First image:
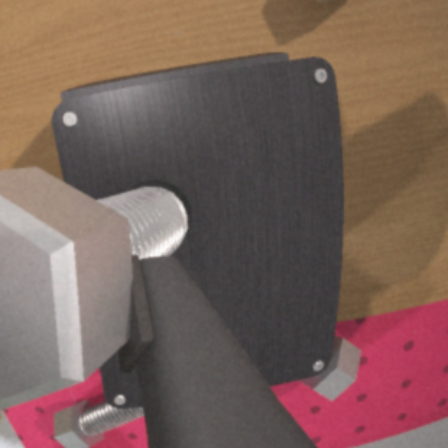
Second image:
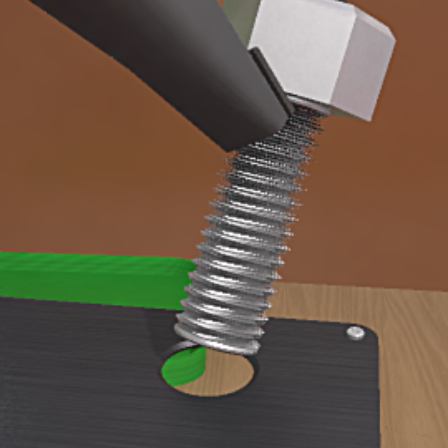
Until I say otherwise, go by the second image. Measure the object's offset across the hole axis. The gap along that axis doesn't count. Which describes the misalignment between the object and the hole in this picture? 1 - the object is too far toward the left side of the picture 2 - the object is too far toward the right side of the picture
2
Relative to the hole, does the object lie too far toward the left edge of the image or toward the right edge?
It lies too far toward the right edge.
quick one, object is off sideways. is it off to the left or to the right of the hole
to the right
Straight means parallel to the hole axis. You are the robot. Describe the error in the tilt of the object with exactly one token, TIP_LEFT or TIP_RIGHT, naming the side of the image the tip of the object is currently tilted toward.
TIP_LEFT
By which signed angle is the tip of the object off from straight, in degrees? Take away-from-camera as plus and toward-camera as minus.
-21°
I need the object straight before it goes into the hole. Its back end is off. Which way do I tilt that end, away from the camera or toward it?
Toward the camera.
